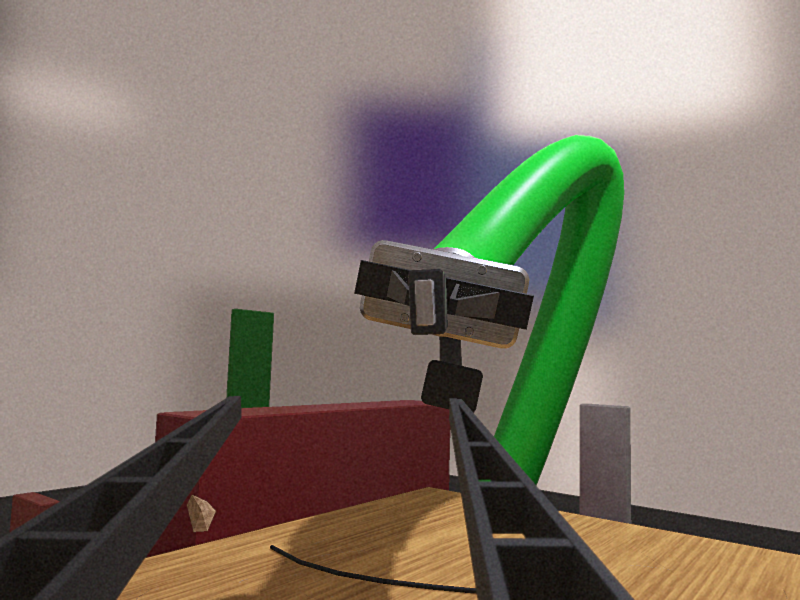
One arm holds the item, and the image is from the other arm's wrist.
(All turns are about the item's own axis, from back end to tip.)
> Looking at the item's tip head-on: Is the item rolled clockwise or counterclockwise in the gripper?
Counterclockwise
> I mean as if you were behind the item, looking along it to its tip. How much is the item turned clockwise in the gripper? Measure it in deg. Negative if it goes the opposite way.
+14
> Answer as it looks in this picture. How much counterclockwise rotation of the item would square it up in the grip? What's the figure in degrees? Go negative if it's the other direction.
-14
